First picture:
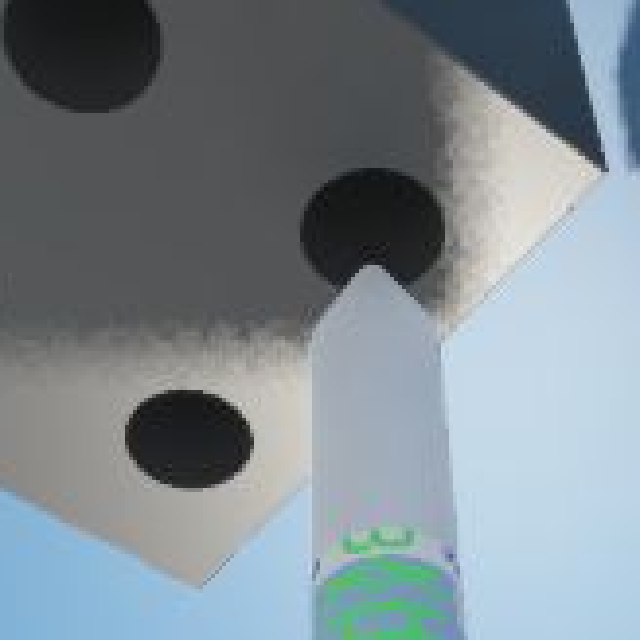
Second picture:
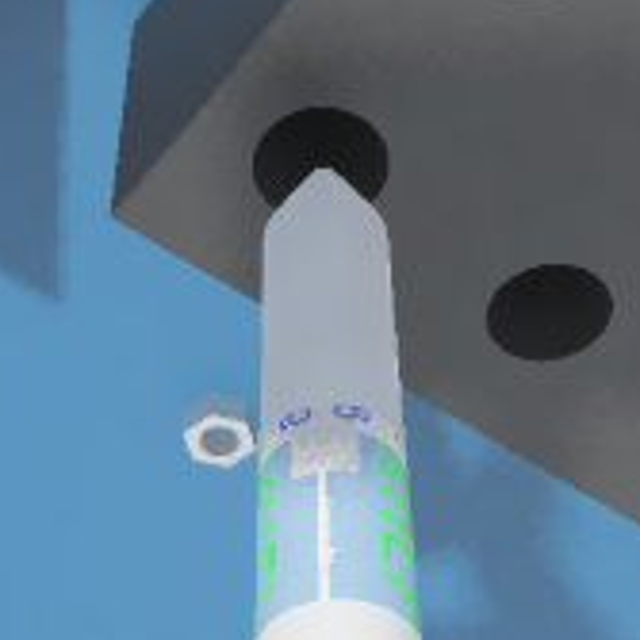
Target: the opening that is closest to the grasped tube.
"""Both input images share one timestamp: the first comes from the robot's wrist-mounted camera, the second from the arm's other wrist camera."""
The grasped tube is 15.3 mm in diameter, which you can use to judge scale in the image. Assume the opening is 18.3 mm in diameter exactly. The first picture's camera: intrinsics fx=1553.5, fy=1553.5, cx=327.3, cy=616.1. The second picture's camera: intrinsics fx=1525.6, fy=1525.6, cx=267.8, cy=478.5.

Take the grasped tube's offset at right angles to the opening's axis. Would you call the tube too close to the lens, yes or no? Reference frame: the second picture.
Yes

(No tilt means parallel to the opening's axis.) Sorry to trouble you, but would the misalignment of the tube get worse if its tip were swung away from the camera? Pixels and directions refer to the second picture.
Yes
